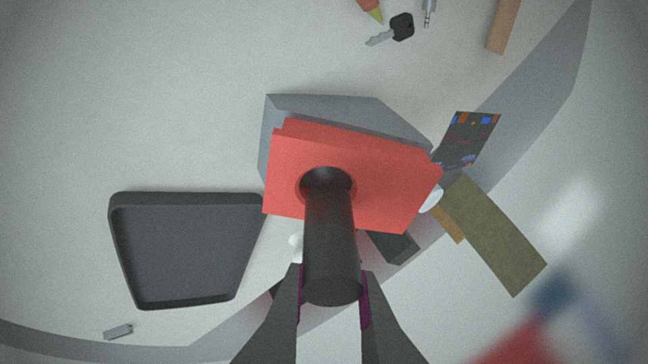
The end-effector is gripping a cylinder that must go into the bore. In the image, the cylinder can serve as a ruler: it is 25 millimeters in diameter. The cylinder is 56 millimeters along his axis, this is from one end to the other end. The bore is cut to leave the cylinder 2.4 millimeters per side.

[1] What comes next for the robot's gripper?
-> Swing the cylinder's back end 5° away from the camera, pivoting on its tip. Move the cylinder 6 mm towards the camera. Then push it straight in.
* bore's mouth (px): [325, 190]
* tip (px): [328, 201]
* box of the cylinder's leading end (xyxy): [305, 183, 350, 218]
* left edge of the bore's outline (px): [298, 190]
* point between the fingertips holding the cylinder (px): [330, 270]
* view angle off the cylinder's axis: 40°
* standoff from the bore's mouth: 2 mm
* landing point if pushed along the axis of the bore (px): [328, 198]
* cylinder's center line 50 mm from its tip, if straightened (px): [329, 284]
